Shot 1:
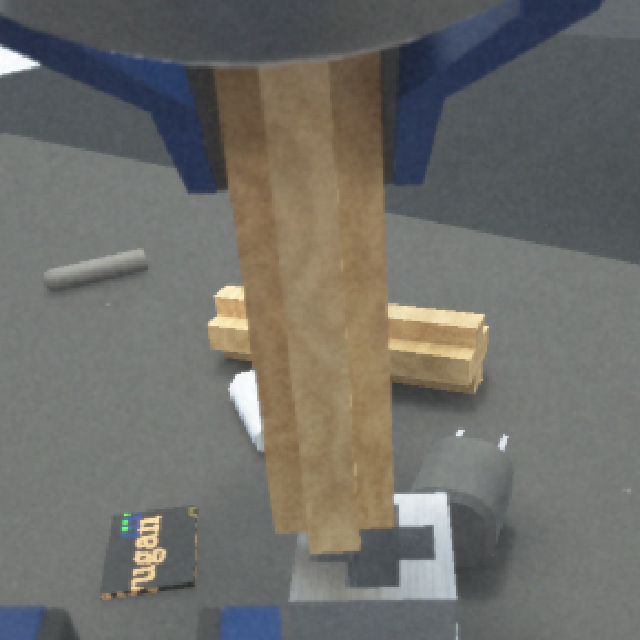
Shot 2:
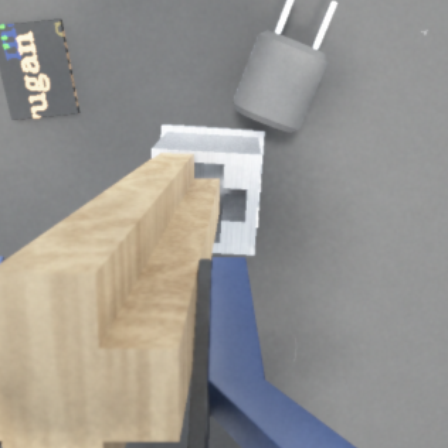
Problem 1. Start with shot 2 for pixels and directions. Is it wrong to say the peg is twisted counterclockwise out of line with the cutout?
No

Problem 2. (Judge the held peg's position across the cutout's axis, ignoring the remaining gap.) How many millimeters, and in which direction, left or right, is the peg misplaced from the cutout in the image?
8.6 mm, left

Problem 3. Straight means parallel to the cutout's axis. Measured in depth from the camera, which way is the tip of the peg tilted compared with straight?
Away from the camera

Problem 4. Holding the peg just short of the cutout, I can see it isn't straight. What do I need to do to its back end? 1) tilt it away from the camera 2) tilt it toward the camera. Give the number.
1

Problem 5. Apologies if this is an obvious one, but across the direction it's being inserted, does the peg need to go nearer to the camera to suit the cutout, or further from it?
further

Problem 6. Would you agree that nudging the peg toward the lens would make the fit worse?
Yes
